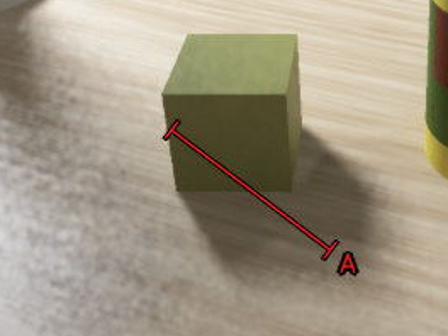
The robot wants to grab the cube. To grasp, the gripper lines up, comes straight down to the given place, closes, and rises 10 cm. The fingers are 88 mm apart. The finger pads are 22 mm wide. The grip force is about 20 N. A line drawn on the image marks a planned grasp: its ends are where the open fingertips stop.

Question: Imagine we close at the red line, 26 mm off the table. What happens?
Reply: A finger hits the cube on the way in.
